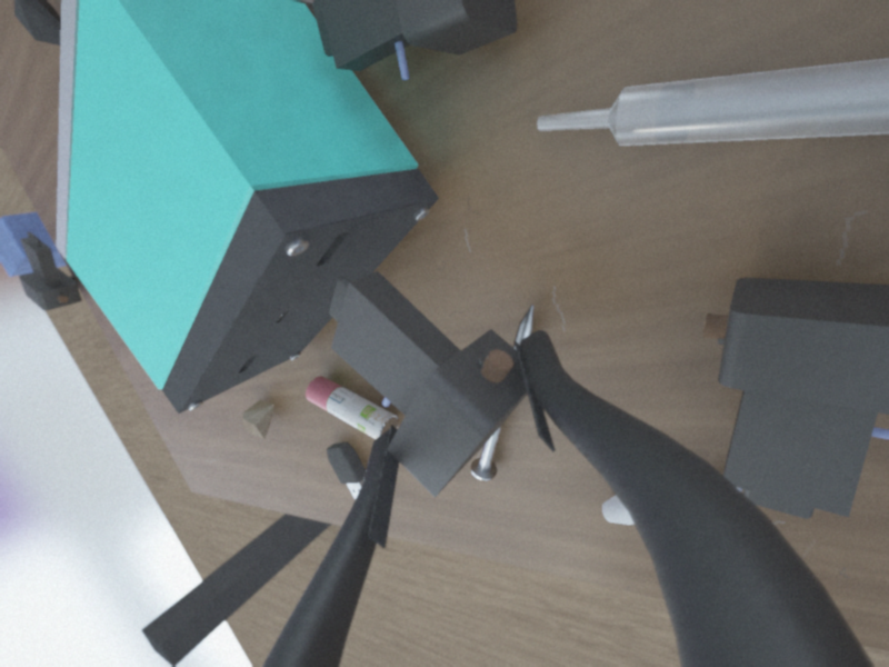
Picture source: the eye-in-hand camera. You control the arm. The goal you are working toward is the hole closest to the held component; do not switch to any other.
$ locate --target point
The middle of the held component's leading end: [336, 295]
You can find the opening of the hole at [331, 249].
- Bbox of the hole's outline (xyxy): [316, 232, 348, 266]
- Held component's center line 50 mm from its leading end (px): [468, 417]
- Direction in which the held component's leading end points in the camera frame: [-0.73, -0.65, 0.21]
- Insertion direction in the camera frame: [-0.58, -0.82, -0.01]
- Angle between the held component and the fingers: 60.4°
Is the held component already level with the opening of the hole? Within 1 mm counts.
No
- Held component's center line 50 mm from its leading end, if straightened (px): [440, 441]
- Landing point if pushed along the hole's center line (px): [309, 257]
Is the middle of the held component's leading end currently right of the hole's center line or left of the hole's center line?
Left
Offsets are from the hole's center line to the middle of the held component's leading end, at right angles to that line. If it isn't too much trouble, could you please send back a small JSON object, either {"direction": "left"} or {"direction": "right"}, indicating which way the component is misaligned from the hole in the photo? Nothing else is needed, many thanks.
{"direction": "left"}
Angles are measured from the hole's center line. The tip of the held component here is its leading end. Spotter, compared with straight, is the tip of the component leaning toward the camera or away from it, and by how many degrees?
Away from the camera, 14.4°
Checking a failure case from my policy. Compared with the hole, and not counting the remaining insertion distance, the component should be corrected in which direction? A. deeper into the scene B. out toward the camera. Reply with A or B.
A
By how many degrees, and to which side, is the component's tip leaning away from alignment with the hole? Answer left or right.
11.0 degrees, left
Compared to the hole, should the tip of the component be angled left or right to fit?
Right.
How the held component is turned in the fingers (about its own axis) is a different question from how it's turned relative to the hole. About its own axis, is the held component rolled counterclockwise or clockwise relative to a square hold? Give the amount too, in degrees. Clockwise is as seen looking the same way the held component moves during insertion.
Counterclockwise, 29.3°
